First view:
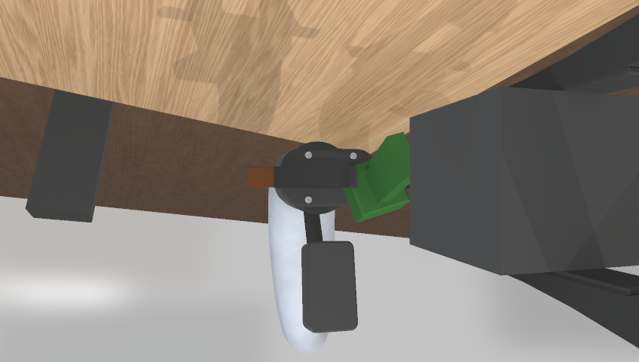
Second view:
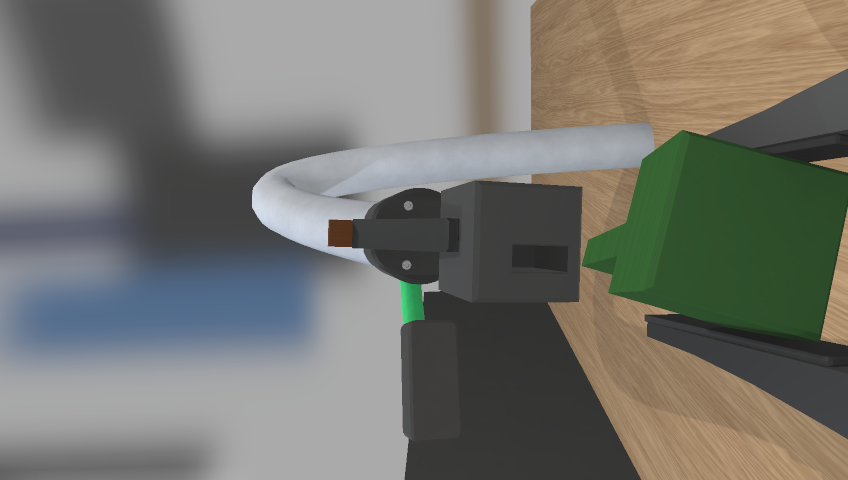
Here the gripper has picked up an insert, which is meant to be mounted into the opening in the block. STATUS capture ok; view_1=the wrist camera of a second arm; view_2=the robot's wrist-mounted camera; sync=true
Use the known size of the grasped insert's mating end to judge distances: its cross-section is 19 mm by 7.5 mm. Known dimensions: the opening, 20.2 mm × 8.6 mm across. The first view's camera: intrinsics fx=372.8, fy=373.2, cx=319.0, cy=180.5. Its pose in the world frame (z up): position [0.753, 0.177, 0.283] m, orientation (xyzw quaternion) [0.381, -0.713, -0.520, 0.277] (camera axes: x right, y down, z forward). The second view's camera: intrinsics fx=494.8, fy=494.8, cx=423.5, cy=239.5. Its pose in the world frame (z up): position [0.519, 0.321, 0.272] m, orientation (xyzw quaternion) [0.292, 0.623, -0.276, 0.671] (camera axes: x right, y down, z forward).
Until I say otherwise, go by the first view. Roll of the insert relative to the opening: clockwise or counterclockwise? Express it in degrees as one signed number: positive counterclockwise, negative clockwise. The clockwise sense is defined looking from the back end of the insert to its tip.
-16
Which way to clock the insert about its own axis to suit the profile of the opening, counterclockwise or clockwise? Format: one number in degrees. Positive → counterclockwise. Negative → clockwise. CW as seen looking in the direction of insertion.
+16
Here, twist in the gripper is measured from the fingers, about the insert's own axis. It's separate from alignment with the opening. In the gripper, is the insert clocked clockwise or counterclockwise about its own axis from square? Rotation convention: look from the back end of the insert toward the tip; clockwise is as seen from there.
clockwise
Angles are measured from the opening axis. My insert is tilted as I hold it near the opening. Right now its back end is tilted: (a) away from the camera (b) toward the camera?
a
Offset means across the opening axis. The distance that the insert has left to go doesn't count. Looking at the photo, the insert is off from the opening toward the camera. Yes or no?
No
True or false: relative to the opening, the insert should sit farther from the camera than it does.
False
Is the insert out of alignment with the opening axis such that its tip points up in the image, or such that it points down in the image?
up
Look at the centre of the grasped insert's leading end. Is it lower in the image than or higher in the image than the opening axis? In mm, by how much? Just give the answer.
6.6 mm higher
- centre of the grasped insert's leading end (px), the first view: [403, 154]
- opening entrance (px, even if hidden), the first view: [448, 169]
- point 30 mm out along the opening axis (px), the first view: [404, 171]
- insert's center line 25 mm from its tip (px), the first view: [386, 174]
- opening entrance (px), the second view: [541, 258]
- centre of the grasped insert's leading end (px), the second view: [619, 262]
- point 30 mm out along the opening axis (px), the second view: [593, 264]
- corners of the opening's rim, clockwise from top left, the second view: [513, 245], [568, 246], [568, 272], [512, 271]
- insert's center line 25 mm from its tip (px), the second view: [658, 253]
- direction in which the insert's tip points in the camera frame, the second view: [0.05, 0.13, 0.99]
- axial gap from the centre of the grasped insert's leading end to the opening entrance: 31.7 mm
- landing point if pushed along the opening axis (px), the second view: [559, 257]
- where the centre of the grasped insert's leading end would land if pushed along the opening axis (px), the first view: [450, 148]
